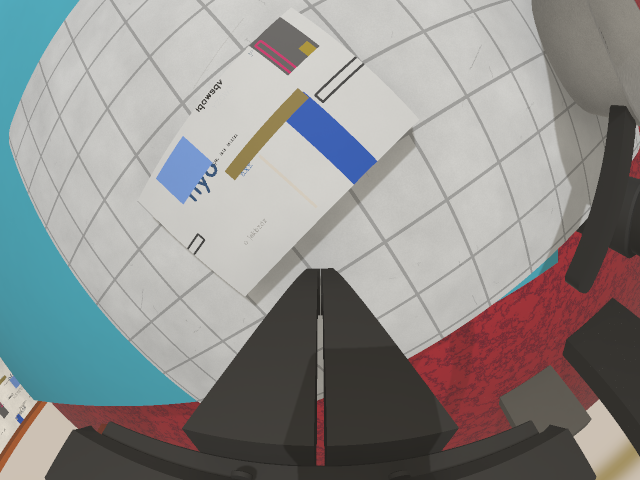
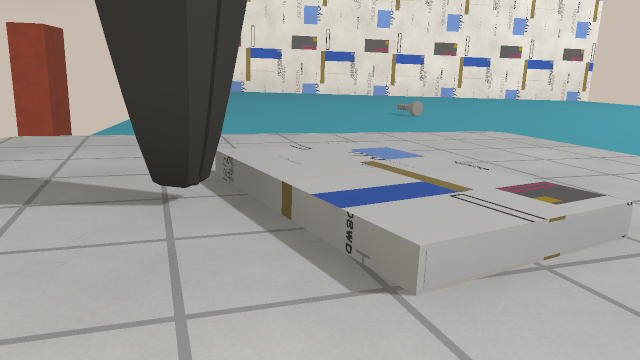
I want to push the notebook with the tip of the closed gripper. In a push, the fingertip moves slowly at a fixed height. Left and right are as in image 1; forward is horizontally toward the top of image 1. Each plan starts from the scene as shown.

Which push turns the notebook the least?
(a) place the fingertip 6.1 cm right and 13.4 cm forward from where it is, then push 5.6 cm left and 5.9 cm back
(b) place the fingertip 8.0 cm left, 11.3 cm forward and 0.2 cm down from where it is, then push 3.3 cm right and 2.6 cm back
(b)
